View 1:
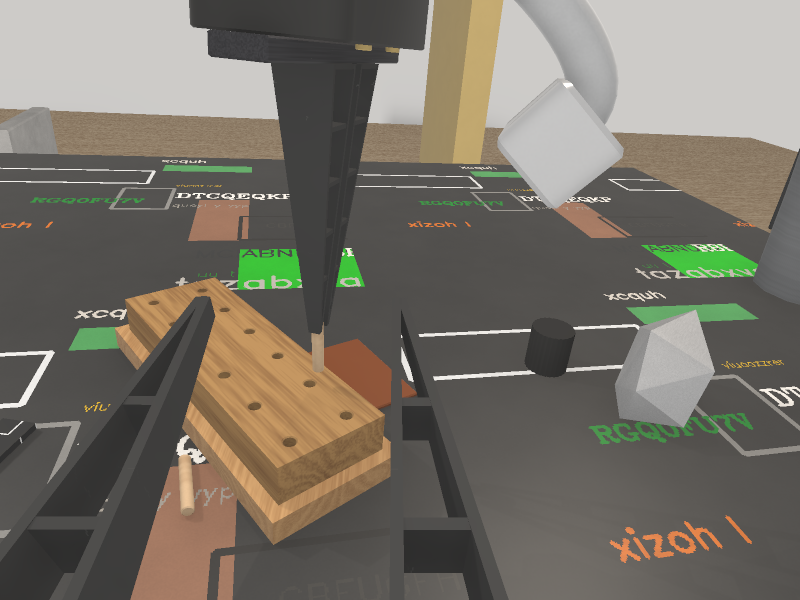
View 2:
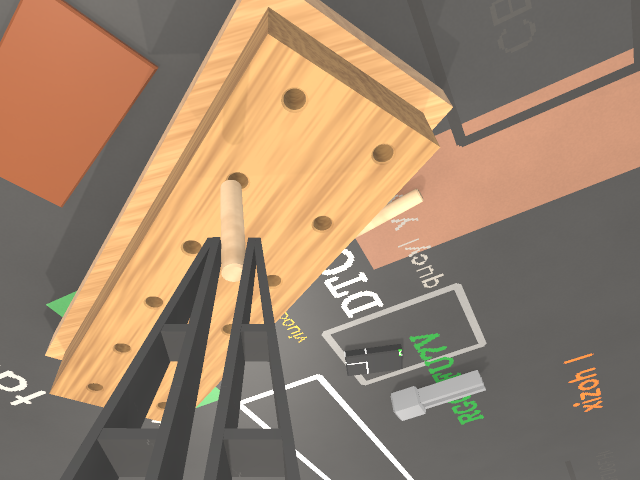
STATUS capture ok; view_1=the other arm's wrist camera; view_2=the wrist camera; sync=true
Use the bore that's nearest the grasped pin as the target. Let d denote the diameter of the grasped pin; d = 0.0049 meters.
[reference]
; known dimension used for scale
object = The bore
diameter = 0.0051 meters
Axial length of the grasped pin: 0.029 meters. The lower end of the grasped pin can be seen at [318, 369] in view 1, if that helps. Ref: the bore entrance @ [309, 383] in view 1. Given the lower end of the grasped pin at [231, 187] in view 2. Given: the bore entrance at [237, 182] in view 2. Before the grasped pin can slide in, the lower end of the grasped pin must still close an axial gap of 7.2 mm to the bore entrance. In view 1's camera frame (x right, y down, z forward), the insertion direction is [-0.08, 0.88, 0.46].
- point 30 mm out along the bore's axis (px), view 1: [310, 322]
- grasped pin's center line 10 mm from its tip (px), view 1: [317, 350]
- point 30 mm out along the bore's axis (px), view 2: [230, 265]
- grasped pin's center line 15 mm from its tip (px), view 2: [232, 227]
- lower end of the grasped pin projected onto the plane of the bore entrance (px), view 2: [232, 170]
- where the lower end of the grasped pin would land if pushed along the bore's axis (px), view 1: [318, 383]
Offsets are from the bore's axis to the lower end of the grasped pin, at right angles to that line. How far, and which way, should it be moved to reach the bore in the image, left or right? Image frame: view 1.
4 mm left
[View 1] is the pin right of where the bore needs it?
yes
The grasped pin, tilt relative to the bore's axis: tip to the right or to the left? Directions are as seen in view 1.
right
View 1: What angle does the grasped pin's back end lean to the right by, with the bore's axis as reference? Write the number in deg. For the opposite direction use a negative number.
-2
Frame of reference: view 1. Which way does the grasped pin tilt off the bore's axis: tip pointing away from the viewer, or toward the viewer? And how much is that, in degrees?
4° away
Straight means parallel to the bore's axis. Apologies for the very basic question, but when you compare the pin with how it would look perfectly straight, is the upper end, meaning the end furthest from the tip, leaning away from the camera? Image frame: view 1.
No
